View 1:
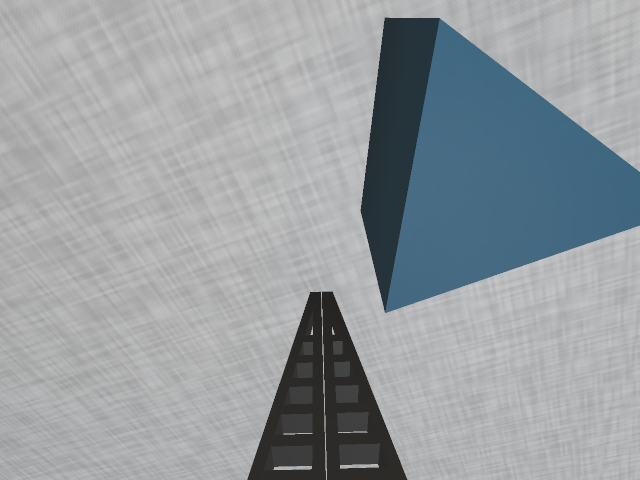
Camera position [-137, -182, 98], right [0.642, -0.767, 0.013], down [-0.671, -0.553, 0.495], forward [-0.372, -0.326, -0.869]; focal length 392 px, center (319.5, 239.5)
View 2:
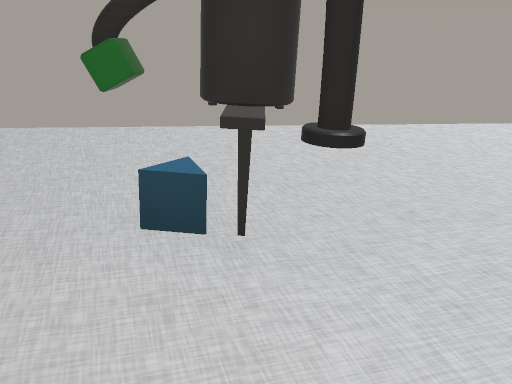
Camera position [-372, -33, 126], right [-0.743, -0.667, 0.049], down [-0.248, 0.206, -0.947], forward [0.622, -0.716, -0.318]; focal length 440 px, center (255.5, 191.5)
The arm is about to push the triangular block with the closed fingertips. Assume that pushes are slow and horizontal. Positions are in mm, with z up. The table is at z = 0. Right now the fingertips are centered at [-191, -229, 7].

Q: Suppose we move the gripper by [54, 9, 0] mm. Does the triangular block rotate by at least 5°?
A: Yes

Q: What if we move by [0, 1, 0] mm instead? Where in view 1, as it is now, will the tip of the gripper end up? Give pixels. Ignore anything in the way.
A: [320, 297]

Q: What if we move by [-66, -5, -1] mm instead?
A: [213, 416]
